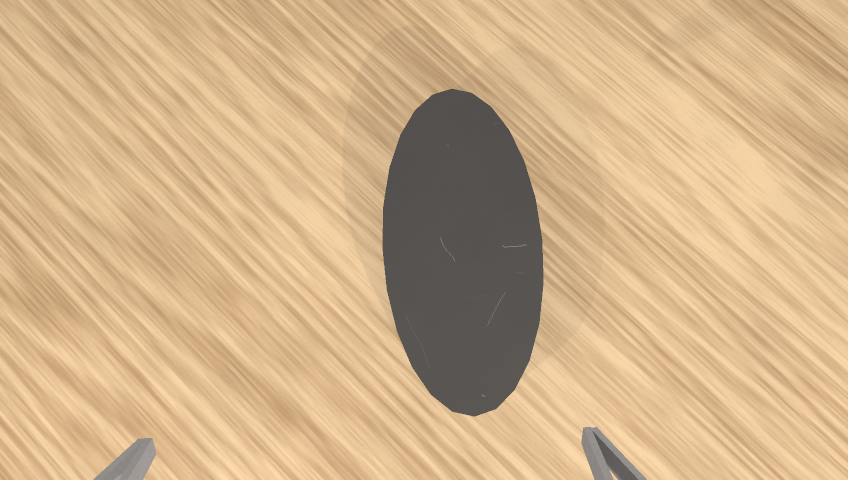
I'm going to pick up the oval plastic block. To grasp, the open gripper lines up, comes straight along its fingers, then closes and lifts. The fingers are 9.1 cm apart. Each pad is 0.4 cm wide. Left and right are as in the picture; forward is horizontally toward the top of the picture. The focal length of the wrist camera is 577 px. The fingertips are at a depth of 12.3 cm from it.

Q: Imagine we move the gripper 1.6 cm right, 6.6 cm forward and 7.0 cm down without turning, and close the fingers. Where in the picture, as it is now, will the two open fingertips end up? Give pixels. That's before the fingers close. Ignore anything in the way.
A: [305, 219] and [561, 215]

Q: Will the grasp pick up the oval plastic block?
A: No.
